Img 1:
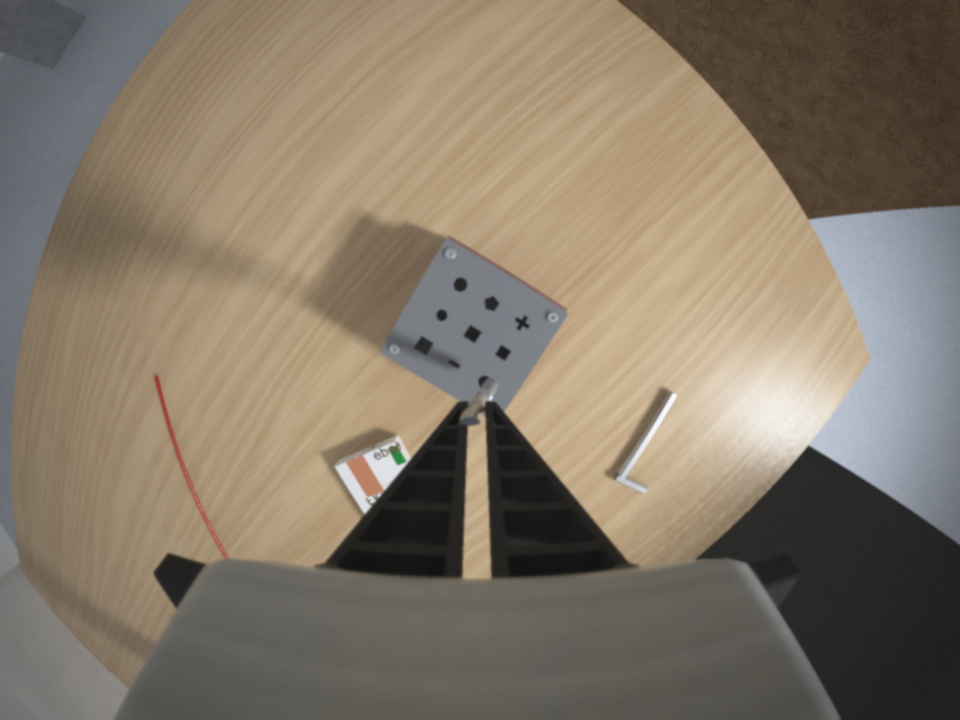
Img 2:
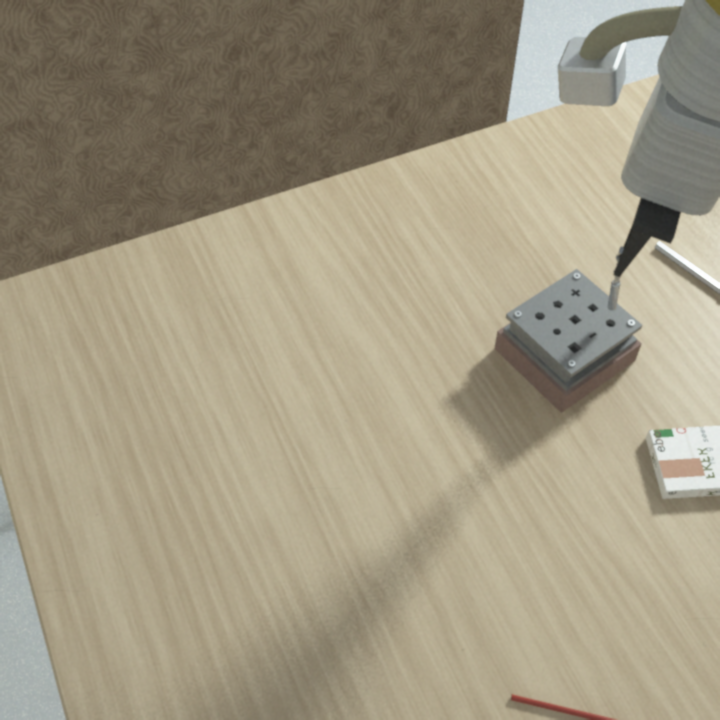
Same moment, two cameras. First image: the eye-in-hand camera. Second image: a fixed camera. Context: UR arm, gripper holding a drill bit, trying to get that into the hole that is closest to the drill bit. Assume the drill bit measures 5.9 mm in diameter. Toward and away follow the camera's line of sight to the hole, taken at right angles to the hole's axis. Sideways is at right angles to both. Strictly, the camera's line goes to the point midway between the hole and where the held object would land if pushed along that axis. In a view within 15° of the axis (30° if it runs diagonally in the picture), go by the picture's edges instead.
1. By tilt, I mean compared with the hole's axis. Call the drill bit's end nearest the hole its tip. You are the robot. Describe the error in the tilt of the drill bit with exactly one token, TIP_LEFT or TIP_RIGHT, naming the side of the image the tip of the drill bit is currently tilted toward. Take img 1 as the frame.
TIP_RIGHT

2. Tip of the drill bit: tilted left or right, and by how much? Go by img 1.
Right by 6.5°

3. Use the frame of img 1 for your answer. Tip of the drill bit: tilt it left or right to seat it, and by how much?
Left by 6.5°

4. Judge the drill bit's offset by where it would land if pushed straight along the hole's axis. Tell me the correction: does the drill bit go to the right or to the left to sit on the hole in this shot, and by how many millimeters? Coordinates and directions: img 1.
To the left, 3.0 millimeters

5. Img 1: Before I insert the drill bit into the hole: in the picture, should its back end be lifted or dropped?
Dropped

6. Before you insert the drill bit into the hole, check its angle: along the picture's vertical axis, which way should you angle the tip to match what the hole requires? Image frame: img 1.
Up

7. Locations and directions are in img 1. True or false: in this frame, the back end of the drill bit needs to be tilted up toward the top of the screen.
False

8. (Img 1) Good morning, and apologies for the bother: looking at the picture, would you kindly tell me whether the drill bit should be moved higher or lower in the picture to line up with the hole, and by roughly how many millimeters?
Lower, by 2.3 mm

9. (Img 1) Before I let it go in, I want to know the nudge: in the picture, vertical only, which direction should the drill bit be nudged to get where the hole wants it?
Down
